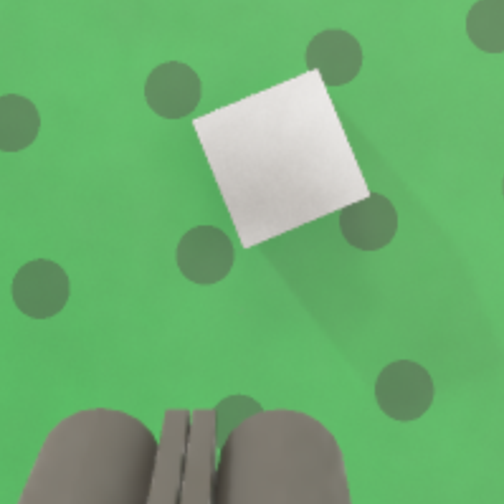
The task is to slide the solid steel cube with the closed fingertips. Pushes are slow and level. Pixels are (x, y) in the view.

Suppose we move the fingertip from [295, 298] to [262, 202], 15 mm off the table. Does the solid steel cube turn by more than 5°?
Yes
